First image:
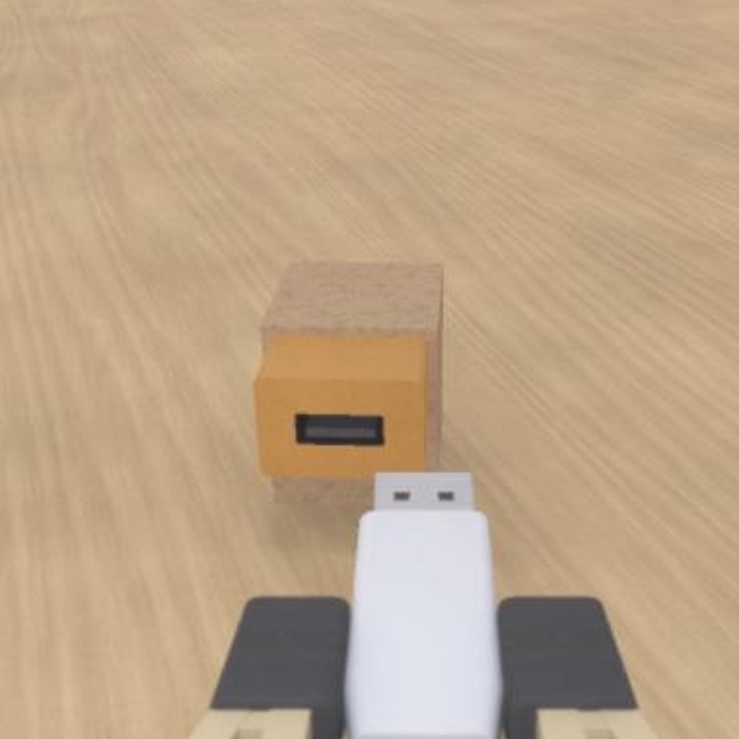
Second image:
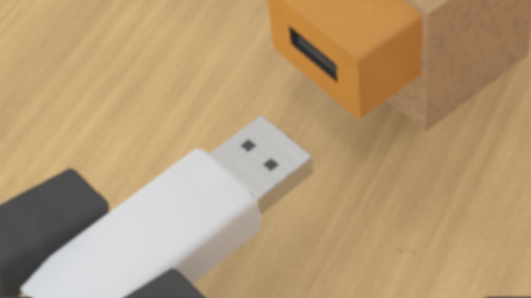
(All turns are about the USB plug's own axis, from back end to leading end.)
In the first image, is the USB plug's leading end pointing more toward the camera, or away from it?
Away
